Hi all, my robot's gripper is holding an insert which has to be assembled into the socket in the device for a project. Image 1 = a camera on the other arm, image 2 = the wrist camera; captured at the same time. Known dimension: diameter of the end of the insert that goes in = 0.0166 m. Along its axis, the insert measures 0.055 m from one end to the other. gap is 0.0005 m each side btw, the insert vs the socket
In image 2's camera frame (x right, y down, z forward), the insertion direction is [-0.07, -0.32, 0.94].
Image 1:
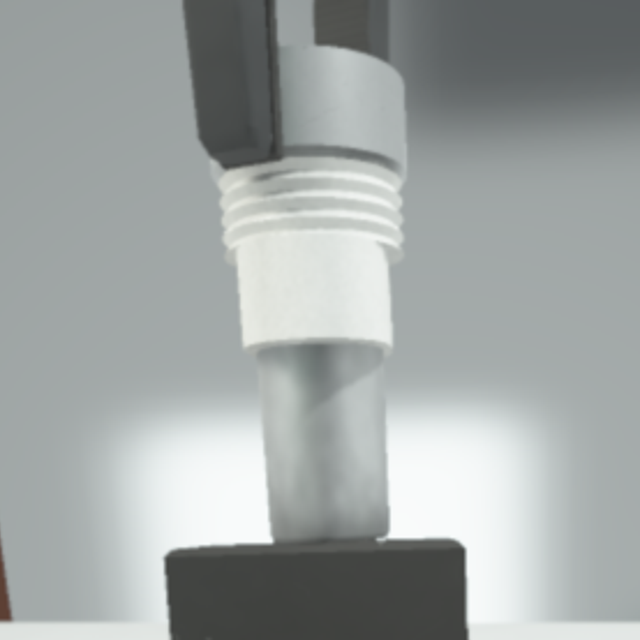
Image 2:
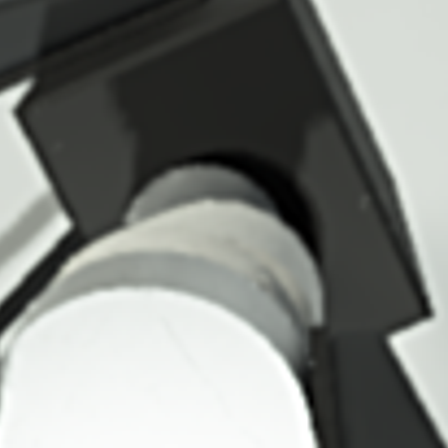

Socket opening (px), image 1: (340, 541)
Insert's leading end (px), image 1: (330, 538)
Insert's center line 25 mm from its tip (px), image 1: (320, 346)
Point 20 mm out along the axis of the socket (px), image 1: (333, 393)
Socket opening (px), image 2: (232, 241)
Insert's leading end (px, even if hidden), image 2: (204, 243)
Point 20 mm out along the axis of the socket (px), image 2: (227, 296)
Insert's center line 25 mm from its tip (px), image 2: (182, 319)
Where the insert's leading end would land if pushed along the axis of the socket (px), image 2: (204, 241)
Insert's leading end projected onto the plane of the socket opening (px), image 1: (331, 542)
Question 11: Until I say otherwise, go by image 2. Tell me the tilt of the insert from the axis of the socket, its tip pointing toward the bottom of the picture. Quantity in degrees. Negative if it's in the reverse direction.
-1
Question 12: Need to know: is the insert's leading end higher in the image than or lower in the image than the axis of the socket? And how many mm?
0.0 mm
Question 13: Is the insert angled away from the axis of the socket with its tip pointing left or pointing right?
Right
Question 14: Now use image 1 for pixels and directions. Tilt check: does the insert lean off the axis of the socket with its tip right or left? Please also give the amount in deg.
1° right
